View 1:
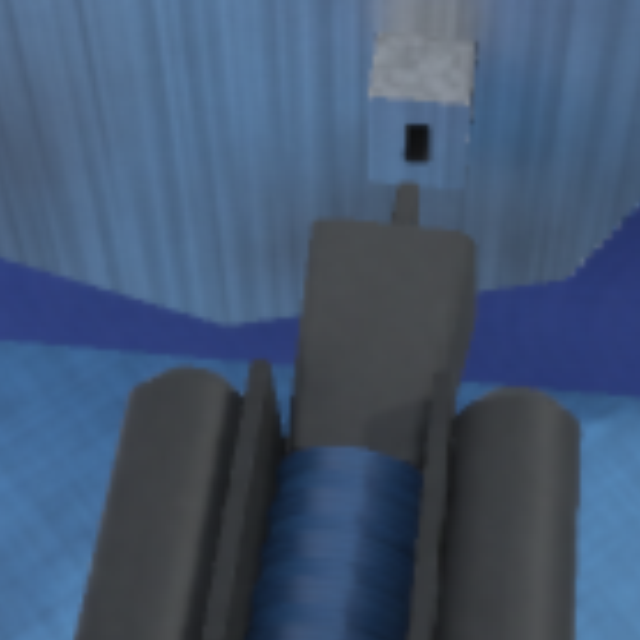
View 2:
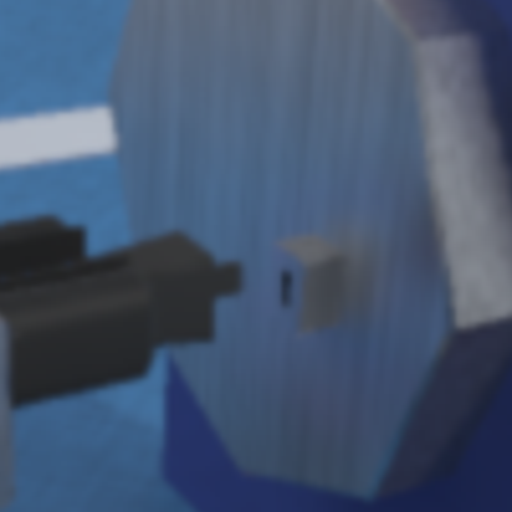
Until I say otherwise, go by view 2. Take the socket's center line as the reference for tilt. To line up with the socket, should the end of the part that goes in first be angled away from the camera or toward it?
away
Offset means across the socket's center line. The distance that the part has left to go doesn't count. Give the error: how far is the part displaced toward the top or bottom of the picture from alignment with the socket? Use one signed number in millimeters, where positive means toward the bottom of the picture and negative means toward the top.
-2.7 mm
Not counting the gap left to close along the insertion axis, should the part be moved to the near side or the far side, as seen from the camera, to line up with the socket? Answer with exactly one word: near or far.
far
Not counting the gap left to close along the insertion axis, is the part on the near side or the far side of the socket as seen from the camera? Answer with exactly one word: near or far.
near
